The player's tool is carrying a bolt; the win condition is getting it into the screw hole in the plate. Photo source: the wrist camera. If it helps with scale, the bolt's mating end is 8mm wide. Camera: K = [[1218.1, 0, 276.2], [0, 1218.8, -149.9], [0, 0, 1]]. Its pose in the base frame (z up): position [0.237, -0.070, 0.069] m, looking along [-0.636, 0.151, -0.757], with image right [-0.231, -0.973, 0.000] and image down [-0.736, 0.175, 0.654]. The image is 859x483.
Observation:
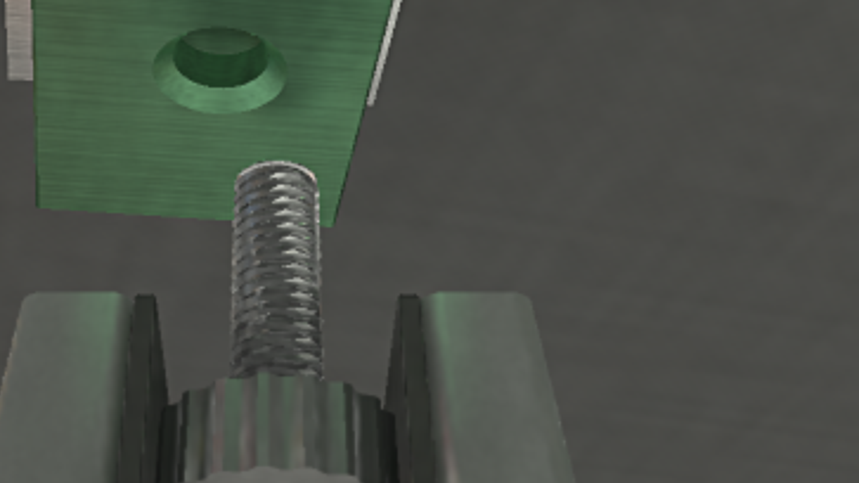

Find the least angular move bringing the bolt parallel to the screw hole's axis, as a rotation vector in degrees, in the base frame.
[0, 0, 0]

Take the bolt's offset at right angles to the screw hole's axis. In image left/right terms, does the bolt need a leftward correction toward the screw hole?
Yes

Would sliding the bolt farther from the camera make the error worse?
Yes

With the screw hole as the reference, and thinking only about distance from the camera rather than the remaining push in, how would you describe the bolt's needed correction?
Closer to the camera

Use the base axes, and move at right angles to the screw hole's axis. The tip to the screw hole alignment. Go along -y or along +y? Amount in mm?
3.2 mm +y

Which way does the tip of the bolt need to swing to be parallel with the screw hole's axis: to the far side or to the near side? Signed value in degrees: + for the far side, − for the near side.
0

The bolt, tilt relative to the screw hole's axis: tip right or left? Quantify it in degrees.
0°

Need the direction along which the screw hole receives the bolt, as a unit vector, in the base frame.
[0.00, 0.00, -1.00]

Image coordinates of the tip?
x=276, y=181

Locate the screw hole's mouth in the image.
x=220, y=72

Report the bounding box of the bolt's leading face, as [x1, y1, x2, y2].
[235, 157, 317, 204]

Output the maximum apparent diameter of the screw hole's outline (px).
98

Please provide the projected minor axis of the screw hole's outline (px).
62

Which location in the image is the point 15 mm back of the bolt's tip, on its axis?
x=276, y=333

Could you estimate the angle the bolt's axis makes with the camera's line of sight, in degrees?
56

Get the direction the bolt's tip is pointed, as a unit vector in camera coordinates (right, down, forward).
[0.00, -0.65, 0.76]

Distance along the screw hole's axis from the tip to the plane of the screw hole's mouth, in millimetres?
6.2 mm

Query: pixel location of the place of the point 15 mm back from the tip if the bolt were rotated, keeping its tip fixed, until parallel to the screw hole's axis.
x=276, y=333

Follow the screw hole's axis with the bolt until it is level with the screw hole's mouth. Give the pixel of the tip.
x=276, y=126
